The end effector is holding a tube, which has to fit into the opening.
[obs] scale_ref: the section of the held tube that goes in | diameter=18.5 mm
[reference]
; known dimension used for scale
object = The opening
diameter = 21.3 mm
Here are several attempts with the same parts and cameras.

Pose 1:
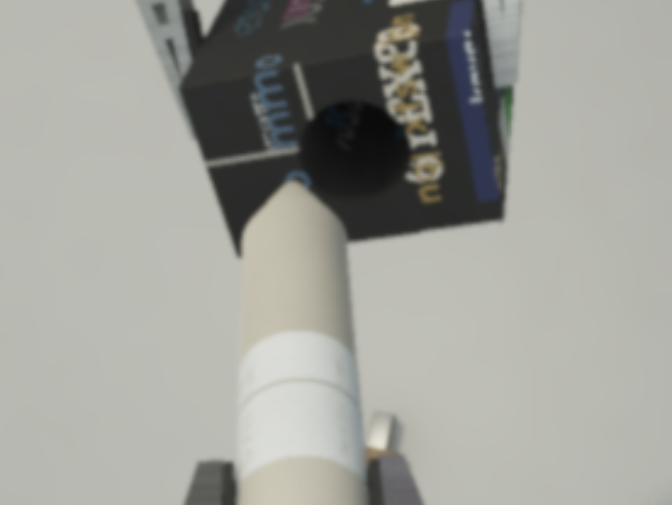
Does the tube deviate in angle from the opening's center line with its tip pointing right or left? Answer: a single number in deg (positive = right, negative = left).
-11
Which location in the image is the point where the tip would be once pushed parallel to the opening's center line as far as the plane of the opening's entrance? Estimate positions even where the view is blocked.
(298, 176)
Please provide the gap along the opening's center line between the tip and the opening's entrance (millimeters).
6

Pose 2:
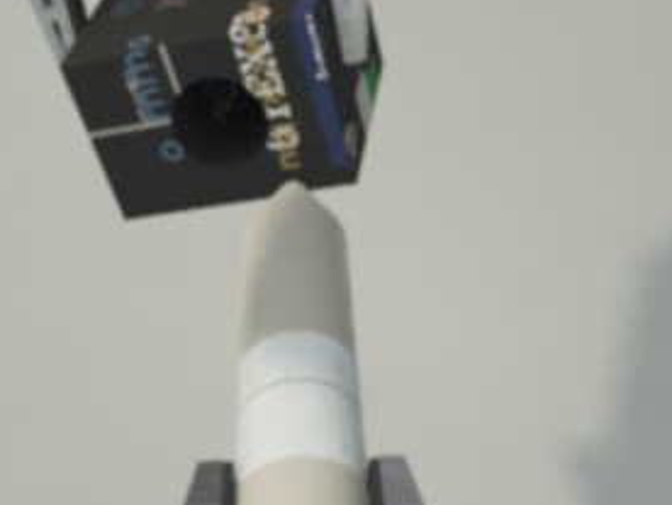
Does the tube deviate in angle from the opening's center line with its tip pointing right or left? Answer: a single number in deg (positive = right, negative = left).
-9
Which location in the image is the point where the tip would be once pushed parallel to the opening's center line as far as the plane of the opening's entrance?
(313, 122)
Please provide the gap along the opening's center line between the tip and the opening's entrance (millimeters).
25

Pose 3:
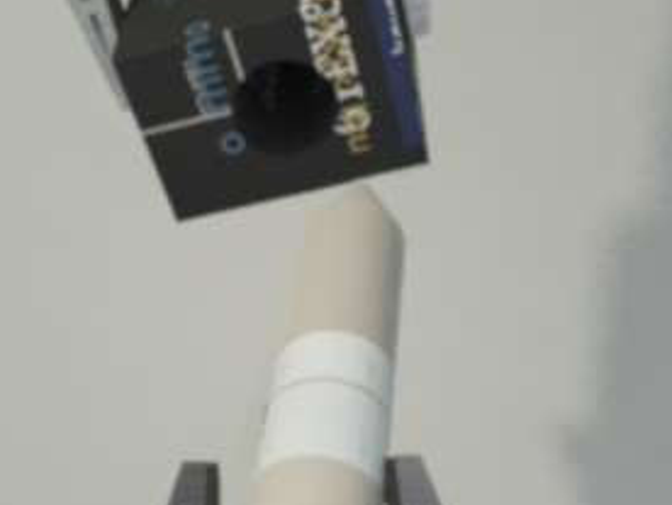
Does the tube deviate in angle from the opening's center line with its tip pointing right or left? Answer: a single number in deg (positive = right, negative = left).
6
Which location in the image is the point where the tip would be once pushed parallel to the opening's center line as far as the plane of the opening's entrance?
(358, 140)
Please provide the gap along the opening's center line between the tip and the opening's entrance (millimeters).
19

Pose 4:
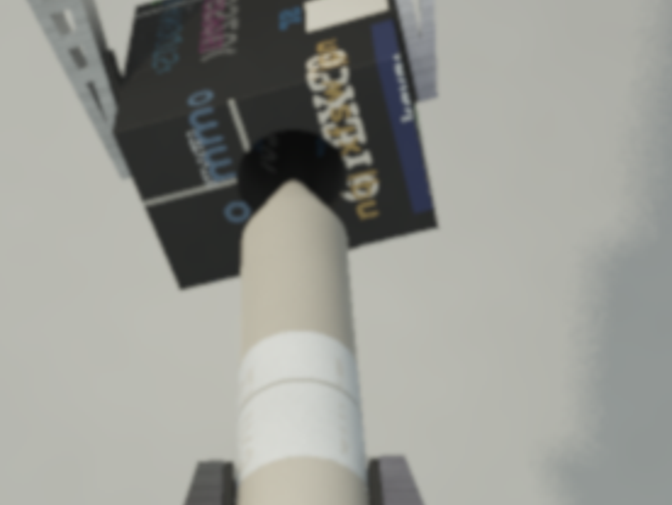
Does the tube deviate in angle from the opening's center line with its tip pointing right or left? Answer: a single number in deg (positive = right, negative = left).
0
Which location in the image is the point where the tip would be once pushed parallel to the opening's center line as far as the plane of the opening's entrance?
(292, 179)
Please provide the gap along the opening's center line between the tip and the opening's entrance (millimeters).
5

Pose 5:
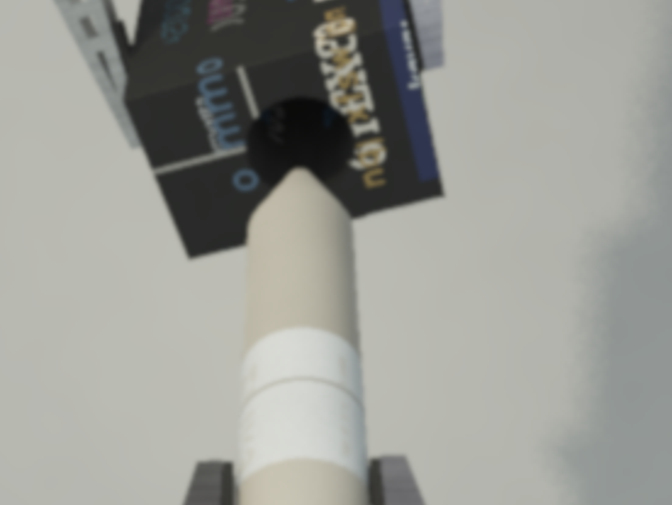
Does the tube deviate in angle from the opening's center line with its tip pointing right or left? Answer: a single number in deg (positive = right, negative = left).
1
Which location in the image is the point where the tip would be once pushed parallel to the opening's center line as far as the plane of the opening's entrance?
(299, 148)
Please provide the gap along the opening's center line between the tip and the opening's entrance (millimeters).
11

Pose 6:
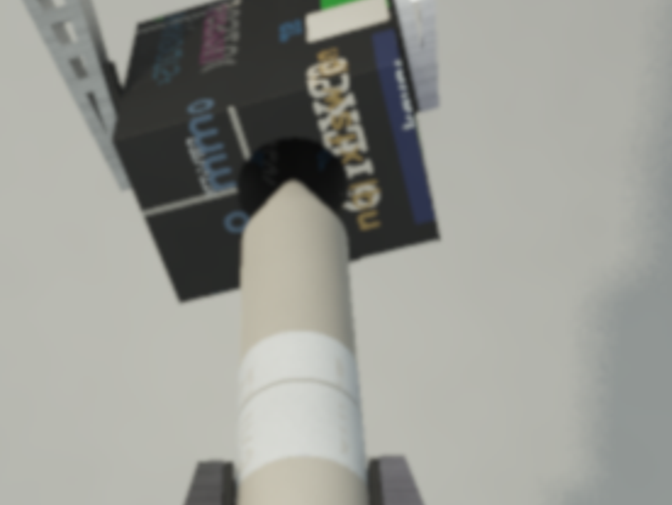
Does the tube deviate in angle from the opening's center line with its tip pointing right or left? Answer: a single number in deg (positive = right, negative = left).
0
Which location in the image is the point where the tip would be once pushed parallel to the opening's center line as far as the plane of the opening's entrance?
(292, 187)
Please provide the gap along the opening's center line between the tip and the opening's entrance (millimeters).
2

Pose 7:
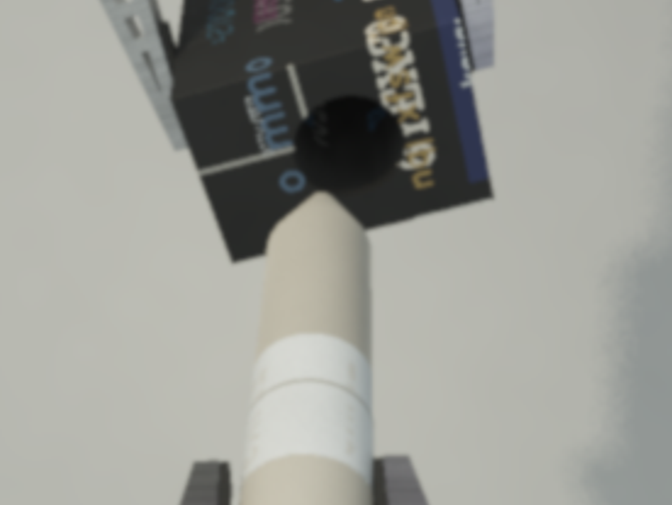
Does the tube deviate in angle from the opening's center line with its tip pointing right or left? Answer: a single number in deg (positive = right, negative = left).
4
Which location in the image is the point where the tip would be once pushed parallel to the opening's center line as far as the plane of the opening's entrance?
(320, 180)
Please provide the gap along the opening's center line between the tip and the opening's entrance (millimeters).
8

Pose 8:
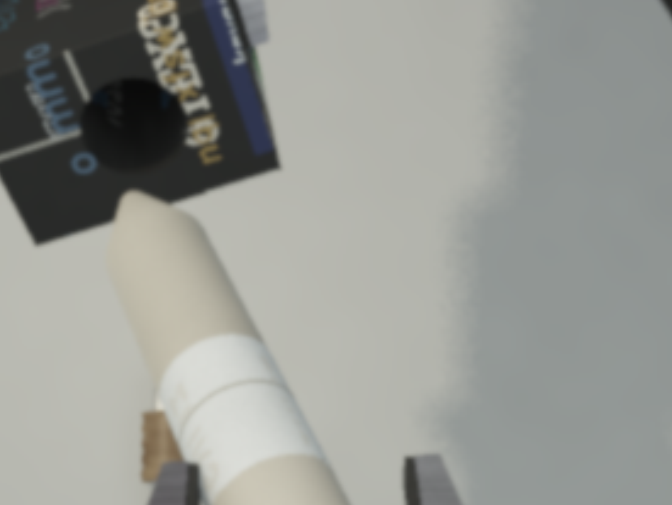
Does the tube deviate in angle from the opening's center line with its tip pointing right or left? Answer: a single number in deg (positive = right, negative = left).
-13
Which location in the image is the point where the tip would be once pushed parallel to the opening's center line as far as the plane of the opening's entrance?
(130, 143)
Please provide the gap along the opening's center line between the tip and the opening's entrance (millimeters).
21
